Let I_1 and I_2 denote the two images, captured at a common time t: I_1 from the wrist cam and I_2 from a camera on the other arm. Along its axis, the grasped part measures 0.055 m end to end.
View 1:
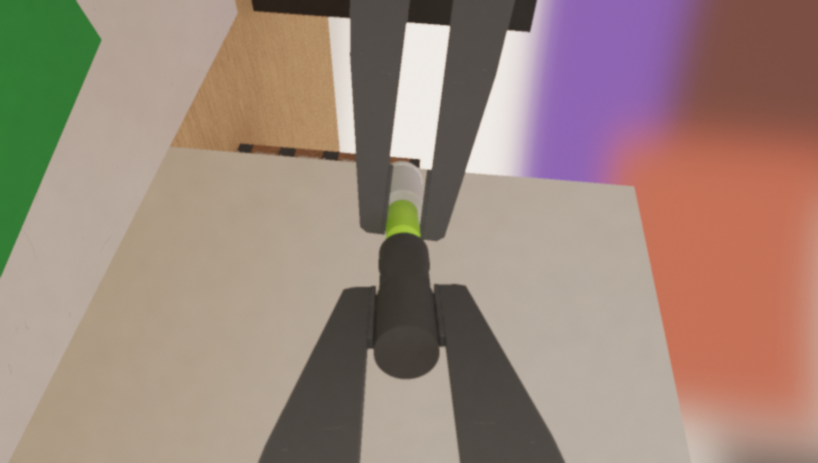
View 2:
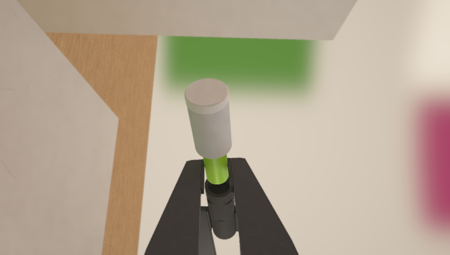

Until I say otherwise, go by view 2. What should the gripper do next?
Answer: It's lined up and straight, so push it straight on.
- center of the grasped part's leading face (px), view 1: [403, 254]
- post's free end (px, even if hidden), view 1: [403, 243]
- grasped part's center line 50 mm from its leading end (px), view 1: [406, 341]
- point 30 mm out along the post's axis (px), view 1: [404, 287]
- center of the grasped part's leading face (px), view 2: [219, 184]
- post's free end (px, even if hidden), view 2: [217, 177]
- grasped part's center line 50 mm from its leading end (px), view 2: [224, 224]
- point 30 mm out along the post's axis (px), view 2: [221, 204]
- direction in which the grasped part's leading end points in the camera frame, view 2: [-0.06, -0.69, -0.72]
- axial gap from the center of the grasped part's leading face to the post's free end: 7.6 mm
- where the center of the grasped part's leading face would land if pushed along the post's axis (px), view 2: [218, 176]
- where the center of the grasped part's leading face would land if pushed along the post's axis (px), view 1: [403, 244]
